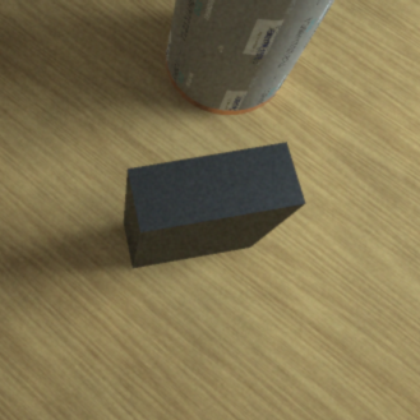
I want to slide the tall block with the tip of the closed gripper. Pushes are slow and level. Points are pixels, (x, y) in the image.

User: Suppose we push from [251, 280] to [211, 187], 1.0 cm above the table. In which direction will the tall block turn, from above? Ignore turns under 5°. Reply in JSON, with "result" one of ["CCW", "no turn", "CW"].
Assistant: {"result": "CCW"}
